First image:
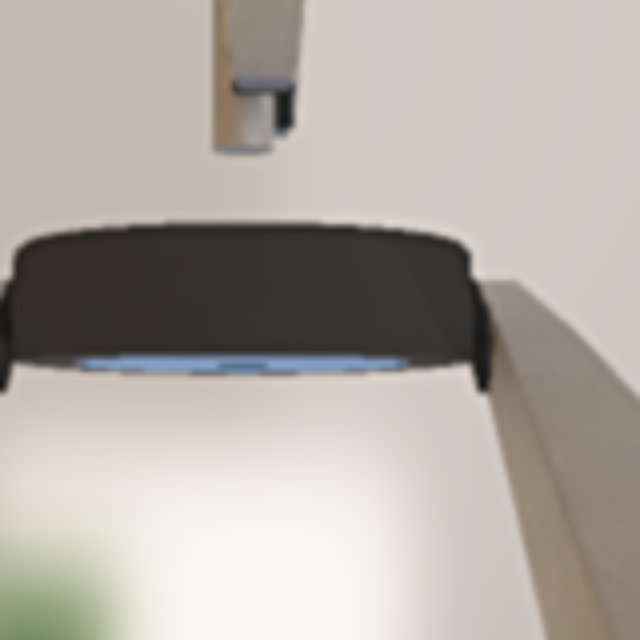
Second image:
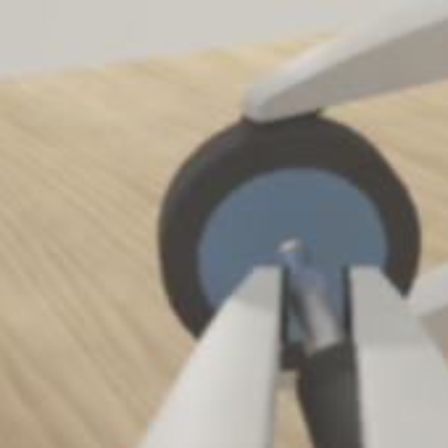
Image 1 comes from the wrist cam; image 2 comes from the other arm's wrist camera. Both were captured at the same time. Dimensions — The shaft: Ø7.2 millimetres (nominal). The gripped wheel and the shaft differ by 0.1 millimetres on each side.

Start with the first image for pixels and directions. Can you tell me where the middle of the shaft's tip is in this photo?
[243, 150]

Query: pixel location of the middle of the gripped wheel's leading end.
[242, 251]

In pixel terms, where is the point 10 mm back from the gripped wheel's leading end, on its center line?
[242, 339]

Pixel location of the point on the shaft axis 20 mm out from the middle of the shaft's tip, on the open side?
[243, 323]

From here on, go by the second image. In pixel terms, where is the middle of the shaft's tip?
[304, 285]

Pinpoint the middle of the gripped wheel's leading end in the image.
[293, 258]

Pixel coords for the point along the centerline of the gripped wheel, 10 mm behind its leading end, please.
[285, 238]

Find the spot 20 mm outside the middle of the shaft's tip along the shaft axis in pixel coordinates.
[287, 241]

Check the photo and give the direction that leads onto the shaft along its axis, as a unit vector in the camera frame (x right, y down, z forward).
[0.18, 0.28, -0.94]

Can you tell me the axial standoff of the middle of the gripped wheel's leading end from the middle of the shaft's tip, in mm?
11.8

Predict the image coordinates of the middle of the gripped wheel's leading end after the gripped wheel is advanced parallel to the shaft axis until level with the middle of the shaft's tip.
[304, 285]

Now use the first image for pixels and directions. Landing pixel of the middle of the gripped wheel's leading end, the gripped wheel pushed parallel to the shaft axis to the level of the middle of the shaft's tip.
[242, 150]
